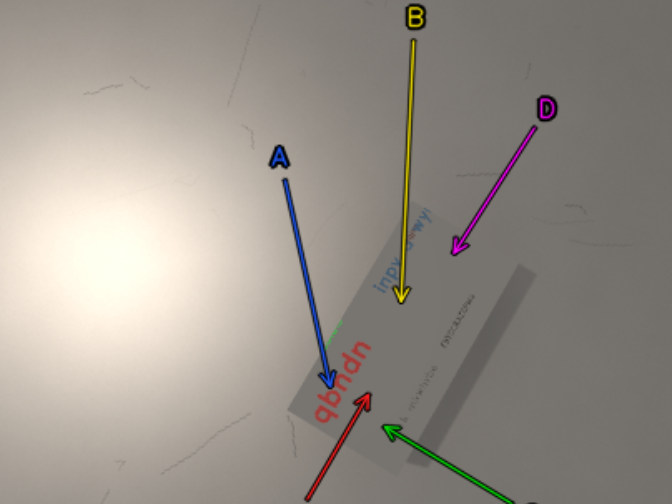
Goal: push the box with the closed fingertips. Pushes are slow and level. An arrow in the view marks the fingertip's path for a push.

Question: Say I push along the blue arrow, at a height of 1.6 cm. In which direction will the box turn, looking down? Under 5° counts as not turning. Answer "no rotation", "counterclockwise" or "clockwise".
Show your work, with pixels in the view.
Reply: The push goes from [285, 180] to [330, 386].
In the view, it goes mostly down.
The center of mass is at [402, 334].
The push's line passes left of the center of mass.
Pushing down, left of the center of mass, turns it counterclockwise.
Answer: counterclockwise
